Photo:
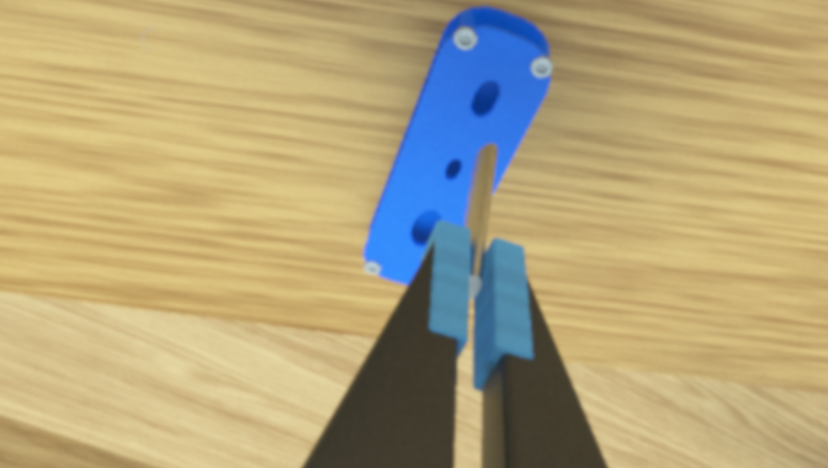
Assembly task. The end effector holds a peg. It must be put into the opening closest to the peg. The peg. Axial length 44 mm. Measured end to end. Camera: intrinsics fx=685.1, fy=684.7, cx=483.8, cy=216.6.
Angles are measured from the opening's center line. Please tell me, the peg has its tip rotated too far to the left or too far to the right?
Too far to the right.

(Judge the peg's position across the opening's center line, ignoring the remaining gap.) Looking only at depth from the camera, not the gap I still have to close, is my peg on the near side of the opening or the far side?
It's on the near side.

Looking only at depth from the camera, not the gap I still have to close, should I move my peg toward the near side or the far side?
Toward the far side.

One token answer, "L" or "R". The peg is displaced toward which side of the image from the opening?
R

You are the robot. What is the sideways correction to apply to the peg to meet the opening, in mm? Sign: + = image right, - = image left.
-1.3 mm

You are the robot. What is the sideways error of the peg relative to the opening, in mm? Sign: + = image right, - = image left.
+1.3 mm

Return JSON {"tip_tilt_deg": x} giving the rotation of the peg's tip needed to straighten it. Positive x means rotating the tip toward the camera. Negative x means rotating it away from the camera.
{"tip_tilt_deg": -6}

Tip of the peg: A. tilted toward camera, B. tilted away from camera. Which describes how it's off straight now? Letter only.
A

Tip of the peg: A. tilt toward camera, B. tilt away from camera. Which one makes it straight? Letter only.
B
